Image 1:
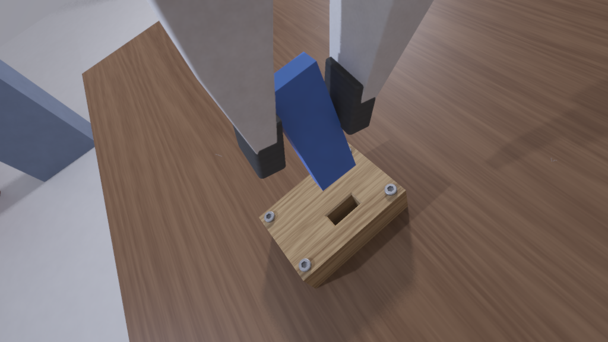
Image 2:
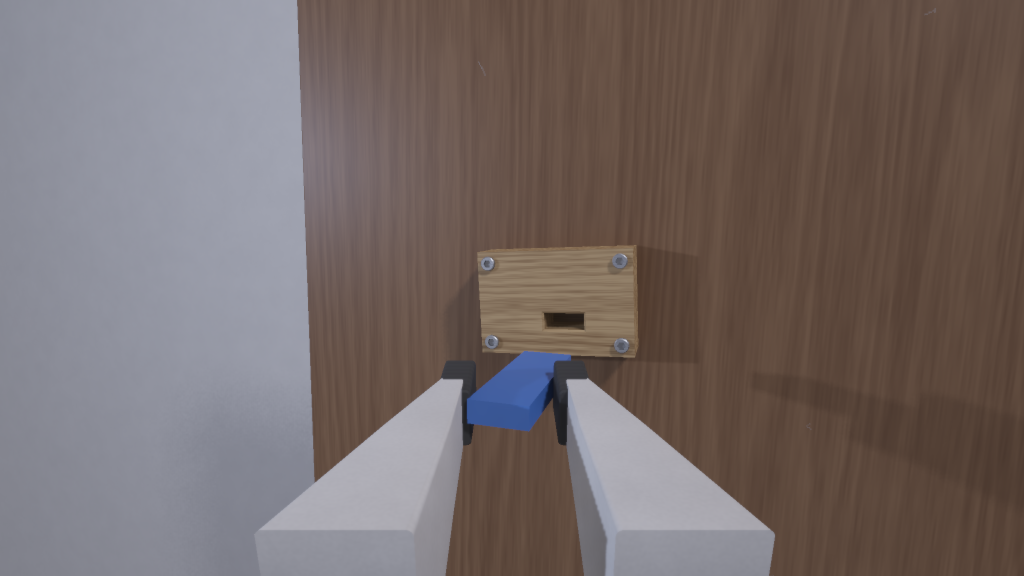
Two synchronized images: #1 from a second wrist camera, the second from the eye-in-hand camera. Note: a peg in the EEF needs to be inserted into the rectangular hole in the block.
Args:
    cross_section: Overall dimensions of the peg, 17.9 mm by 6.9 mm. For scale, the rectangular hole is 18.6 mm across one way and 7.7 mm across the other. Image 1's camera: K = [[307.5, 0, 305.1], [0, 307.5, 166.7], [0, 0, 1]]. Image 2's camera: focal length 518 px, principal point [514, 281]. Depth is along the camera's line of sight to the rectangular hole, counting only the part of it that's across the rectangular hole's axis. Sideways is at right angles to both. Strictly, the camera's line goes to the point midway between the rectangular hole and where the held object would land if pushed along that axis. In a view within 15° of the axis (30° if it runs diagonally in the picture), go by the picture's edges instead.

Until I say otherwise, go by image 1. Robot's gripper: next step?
Twist the peg 3° counterclockwise, as seen from its rear end. Move the peg 4.7 mm left and 5.2 mm to the far side. Then push it straight in.
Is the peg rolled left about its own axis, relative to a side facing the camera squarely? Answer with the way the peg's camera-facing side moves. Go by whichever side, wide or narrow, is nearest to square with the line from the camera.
no
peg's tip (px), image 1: [334, 172]
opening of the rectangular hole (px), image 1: [343, 209]
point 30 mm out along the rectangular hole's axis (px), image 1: [329, 184]
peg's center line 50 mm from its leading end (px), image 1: [292, 90]
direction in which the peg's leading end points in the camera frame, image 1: [0.33, 0.51, 0.79]
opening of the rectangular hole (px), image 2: [563, 321]
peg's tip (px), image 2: [547, 361]
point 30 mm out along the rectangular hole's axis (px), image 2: [547, 336]
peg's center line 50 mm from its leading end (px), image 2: [504, 407]
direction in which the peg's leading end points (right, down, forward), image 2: [0.30, -0.11, 0.95]
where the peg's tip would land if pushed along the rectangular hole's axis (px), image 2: [570, 335]
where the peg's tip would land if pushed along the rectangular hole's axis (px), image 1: [354, 213]
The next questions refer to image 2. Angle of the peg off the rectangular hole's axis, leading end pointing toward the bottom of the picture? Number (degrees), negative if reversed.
1
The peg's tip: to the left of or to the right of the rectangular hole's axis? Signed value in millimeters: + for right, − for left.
3.4
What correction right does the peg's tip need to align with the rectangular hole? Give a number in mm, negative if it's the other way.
-3.4
